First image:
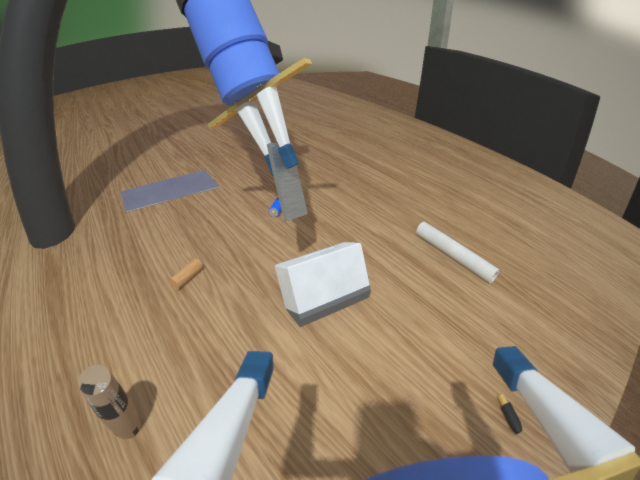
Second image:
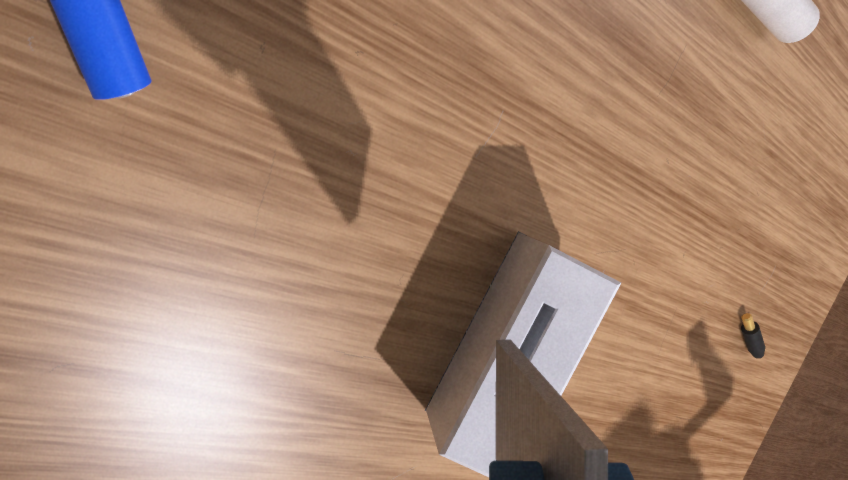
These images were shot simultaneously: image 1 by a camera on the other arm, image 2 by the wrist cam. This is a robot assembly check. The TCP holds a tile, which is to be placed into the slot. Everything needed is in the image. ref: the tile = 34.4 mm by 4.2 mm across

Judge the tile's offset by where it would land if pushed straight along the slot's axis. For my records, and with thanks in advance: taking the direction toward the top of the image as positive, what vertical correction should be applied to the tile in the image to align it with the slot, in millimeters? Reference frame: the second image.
+2.9 mm
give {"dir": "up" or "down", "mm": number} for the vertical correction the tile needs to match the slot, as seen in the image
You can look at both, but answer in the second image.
{"dir": "up", "mm": 2.9}
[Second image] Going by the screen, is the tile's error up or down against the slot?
The error is down on the screen.
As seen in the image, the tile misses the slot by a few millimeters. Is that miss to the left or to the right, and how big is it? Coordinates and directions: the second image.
To the left, 15.9 mm
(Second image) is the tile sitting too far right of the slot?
no
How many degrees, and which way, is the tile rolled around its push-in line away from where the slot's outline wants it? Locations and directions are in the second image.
28° counterclockwise.
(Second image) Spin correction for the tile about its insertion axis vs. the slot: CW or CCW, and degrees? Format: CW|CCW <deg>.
CW 28
